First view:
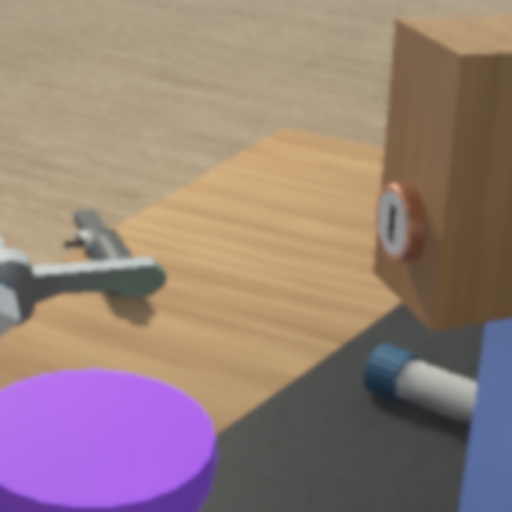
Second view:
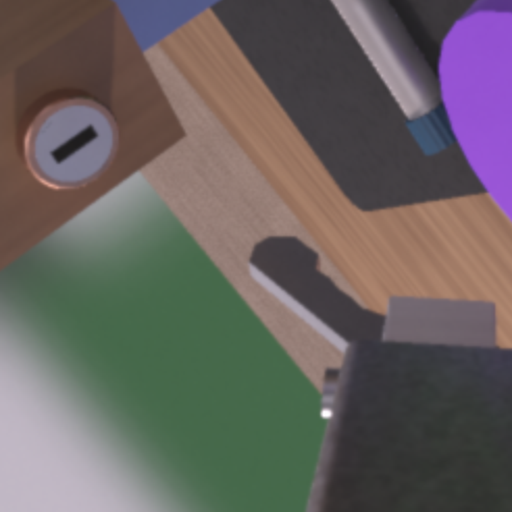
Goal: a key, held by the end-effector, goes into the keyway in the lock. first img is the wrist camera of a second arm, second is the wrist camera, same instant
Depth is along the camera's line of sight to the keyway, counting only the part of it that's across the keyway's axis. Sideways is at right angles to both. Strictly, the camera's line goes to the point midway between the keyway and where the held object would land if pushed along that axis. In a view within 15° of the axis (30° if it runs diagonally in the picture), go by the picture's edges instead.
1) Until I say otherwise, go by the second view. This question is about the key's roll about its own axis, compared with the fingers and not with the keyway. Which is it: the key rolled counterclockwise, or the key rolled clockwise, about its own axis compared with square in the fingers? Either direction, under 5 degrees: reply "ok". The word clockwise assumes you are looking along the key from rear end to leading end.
Counterclockwise

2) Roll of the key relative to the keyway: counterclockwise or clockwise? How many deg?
Clockwise, 14 degrees
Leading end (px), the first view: (165,275)
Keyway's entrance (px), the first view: (392,223)
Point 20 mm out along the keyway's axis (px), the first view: (310,231)
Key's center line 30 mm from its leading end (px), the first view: (26,287)
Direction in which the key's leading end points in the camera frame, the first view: [0.91, -0.03, 0.41]
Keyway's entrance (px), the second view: (74,144)
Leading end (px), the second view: (263,247)
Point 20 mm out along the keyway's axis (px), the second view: (126,188)
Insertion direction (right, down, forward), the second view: [-0.64, -0.48, 0.60]
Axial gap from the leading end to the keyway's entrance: 53.7 mm
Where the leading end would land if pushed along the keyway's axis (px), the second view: (100,118)
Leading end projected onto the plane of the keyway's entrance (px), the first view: (392,251)
